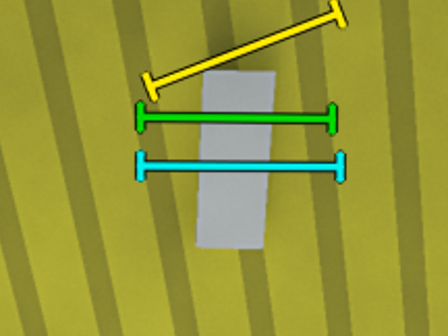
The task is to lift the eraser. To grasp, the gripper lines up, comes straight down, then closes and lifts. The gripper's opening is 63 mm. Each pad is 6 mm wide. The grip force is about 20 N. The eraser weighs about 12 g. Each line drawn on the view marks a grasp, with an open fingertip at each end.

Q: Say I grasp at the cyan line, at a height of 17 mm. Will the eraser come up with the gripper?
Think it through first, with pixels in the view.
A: Open fingertips: (140, 165) and (340, 166)
Way in: clear.
Between the pads: nothing. They close 5 mm short of it.
Answer: No
